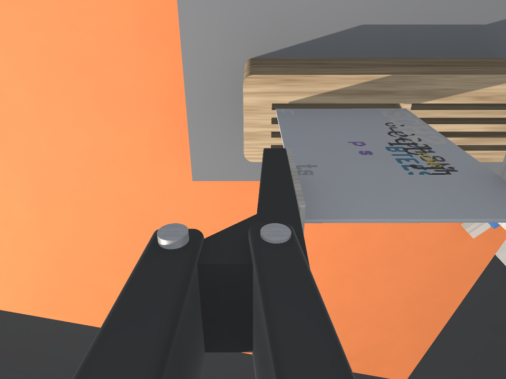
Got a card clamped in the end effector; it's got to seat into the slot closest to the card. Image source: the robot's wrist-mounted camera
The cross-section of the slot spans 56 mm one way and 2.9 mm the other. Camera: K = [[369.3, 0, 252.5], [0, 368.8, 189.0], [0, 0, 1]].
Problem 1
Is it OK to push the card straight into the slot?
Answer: Yes. It's lined up and straight, so slide it straight in.
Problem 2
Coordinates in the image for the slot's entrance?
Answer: [337, 106]
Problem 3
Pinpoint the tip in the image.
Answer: [340, 109]
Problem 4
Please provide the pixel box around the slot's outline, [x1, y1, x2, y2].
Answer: [271, 103, 403, 109]
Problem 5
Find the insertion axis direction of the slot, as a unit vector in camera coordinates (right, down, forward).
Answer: [0.00, -0.46, 0.89]
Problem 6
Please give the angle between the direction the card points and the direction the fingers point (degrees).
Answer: 0
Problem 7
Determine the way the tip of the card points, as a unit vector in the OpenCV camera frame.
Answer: [0.00, -0.46, 0.89]
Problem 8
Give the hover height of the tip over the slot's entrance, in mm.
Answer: 4.4
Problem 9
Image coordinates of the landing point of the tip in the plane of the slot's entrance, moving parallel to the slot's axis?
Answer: [338, 106]
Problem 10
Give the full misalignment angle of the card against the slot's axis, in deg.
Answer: 0
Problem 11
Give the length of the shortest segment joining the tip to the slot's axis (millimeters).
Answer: 0.4
